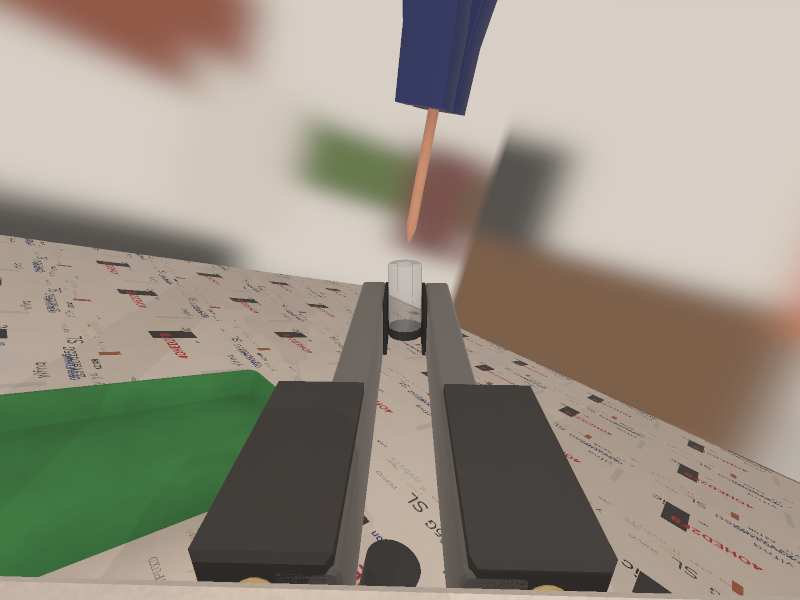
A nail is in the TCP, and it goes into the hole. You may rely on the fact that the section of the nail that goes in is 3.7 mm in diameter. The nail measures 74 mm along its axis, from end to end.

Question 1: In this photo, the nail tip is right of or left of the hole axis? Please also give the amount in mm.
Right, 1.3 mm
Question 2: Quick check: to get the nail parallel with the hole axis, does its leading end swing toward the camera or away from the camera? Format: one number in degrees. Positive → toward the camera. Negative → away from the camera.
+3
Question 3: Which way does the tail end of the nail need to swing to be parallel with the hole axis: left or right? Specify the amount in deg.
Left, 10°
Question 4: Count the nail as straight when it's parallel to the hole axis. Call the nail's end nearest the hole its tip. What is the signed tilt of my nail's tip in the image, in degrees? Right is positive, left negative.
-10°
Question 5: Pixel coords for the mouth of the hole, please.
[404, 263]
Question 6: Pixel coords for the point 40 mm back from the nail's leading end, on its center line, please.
[429, 129]
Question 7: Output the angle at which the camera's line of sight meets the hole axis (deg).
76°
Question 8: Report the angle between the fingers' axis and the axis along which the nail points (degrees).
3°
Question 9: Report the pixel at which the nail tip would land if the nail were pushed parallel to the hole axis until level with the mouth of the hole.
[408, 264]
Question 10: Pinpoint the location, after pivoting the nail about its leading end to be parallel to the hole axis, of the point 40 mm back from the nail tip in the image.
[408, 128]
